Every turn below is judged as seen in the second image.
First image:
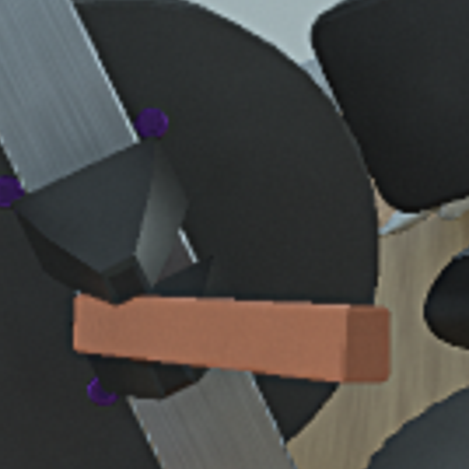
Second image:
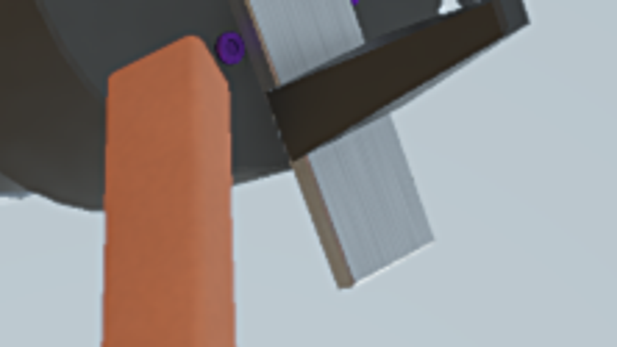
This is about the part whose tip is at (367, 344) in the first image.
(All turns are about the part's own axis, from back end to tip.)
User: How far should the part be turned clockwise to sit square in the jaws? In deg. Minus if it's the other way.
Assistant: 29
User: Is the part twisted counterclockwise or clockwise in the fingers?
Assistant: Counterclockwise
